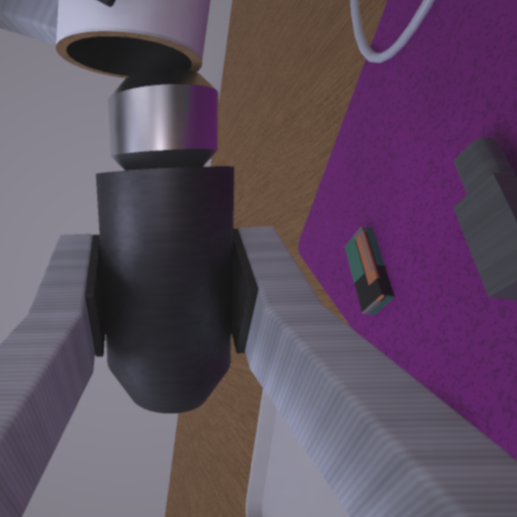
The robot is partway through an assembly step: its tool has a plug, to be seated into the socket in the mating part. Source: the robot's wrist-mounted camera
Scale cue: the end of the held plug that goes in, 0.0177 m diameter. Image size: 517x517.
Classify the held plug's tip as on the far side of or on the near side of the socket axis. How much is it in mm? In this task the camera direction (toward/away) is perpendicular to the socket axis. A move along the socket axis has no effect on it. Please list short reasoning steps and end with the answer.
Tip at x=161, y=80, socket at x=129, y=59
Gap along the axis ≈ 1.1 mm
Pushed straight in, it lands at x=162, y=72
Its miss has a component of 9.6 px to the far side
Scale that way ≈ 1.91 px/mm
Offset = 9.6 / 1.91 = 5.0 mm
=> far side, 5.0 mm
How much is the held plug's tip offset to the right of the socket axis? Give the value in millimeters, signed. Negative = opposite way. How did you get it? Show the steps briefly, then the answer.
Tip at x=161, y=80, socket at x=129, y=59
Gap along the axis ≈ 1.1 mm
Pushed straight in, it lands at x=162, y=72
Its miss has a component of 34.6 px right
Scale that way ≈ 6.51 px/mm
Offset = 34.6 / 6.51 = 5.3 mm
=> 5.3
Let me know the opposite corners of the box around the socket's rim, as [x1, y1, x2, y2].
[66, 35, 191, 77]
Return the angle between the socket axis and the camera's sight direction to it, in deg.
75°
